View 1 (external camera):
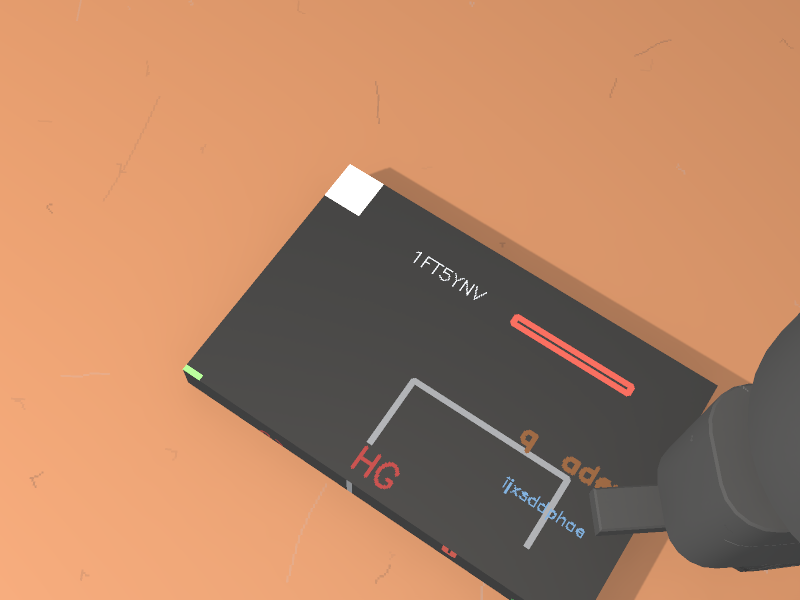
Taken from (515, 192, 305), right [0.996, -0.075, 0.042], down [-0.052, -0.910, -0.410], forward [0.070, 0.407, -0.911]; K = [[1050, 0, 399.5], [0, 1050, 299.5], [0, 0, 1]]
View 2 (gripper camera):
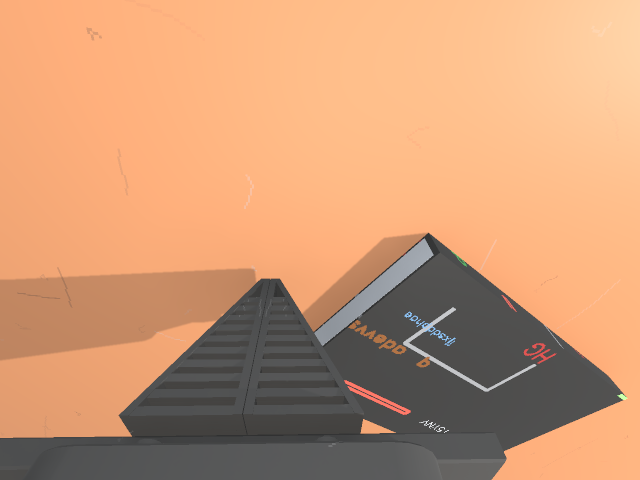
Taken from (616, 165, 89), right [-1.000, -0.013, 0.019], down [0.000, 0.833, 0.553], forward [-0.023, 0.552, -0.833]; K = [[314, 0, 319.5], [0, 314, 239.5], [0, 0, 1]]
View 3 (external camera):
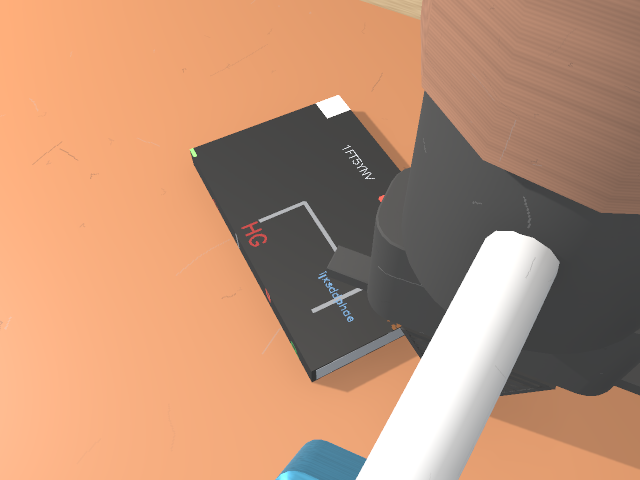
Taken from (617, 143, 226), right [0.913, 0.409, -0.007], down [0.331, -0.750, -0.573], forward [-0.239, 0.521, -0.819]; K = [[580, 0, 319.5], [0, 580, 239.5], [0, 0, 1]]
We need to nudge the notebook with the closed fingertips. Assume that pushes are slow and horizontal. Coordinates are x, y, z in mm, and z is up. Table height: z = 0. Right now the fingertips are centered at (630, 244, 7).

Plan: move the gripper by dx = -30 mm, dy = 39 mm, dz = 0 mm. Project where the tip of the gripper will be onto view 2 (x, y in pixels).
(349, 364)

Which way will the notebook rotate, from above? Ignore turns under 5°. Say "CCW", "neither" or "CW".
CCW
